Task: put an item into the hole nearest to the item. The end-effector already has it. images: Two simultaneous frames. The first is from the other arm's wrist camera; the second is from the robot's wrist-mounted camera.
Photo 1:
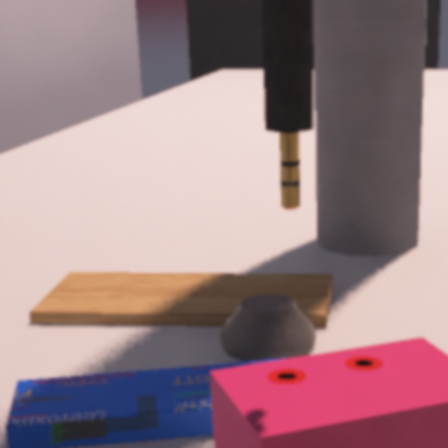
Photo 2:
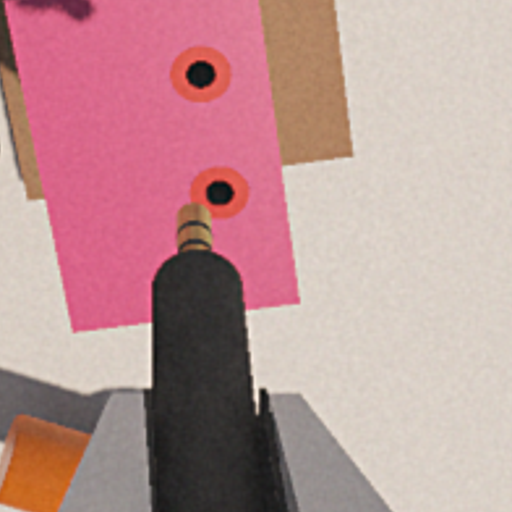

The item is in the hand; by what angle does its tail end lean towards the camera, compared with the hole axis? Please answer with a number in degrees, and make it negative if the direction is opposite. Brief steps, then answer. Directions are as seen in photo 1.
If it were straight, the item would be seen about 76° from end-on
It's seen about 76° from end-on
Its tail end leans 76 - 76 = 0°
=> 0
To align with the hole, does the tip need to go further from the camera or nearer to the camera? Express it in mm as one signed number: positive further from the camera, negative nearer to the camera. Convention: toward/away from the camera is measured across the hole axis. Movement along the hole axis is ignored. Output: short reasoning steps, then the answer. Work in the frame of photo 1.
Photo 1: tip at [290, 208], hole at [286, 376]
Photo 2: tip at [193, 215], hole at [200, 74]
Let g be the gap along the axis, d the offset away from photo 1's camera, and s the offset to the right in photo 1
s ≈ 1.3 mm
In photo 1 it looks 29.9 mm out along the axis: 0.91 g + 0.41 d = 29.9
In photo 2 it looks -1.8 mm across the axis (right is positive): 0.96 d - 0.28 s = -1.8
Solving: g = 33.5 mm, d = -1.5 mm
=> +1.5
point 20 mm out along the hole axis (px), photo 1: [284, 277]
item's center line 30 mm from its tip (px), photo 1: [287, 31]
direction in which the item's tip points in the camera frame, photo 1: [0.02, 0.93, 0.36]
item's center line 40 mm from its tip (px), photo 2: [206, 469]
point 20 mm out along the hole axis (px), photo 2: [206, 148]
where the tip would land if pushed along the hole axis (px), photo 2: [186, 81]
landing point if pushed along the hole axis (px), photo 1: [293, 379]
